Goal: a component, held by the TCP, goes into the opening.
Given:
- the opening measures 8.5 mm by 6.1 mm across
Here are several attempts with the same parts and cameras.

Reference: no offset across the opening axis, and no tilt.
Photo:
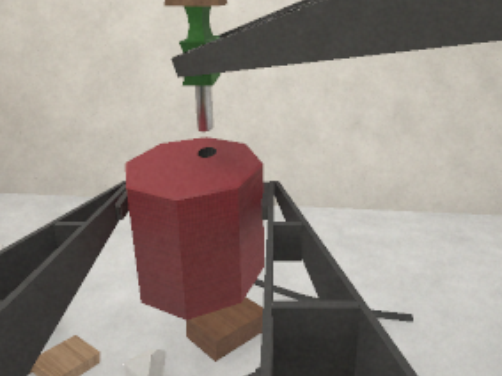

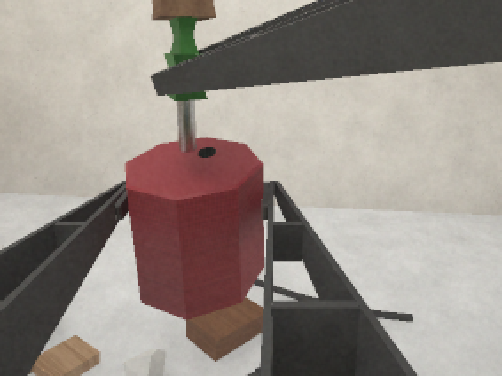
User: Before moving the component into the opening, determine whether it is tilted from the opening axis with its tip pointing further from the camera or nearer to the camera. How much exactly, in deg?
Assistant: 8° nearer

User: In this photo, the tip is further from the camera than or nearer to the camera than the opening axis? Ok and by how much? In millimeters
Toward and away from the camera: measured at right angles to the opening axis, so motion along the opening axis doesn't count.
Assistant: 8.3 mm nearer
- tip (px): (187, 149)

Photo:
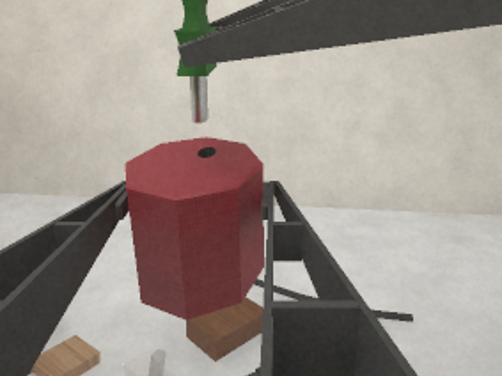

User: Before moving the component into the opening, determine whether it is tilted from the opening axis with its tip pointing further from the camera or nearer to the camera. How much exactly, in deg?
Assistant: 0°

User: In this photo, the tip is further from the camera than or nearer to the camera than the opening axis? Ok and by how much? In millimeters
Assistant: 0.5 mm nearer
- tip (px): (199, 119)
